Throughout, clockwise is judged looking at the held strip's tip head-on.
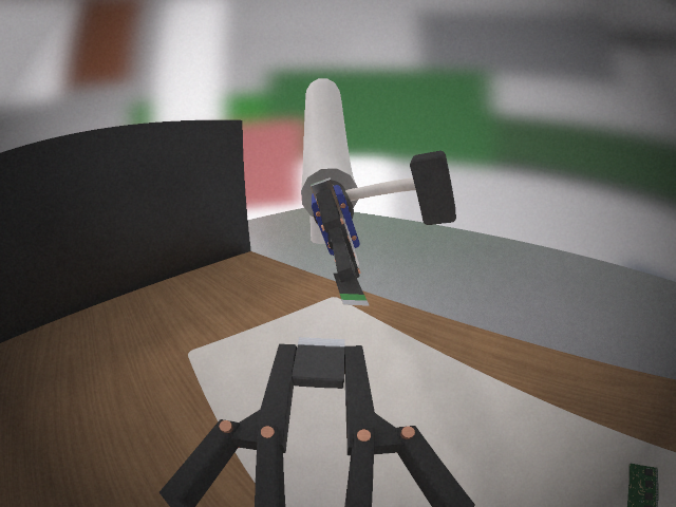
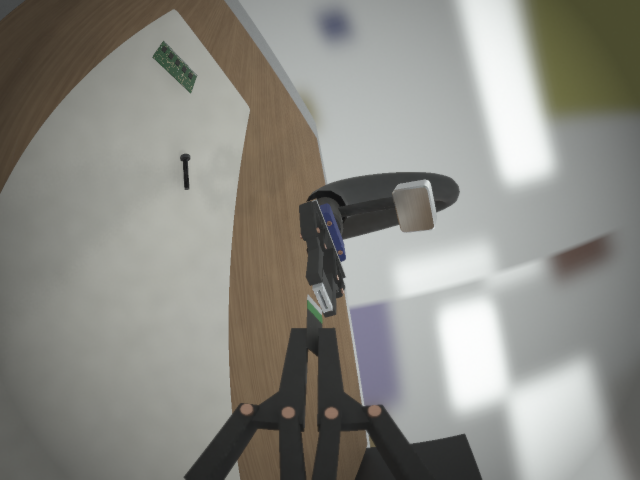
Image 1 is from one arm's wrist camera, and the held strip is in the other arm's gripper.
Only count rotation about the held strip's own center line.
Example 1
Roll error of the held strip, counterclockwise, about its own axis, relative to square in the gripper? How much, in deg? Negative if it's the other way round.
-29
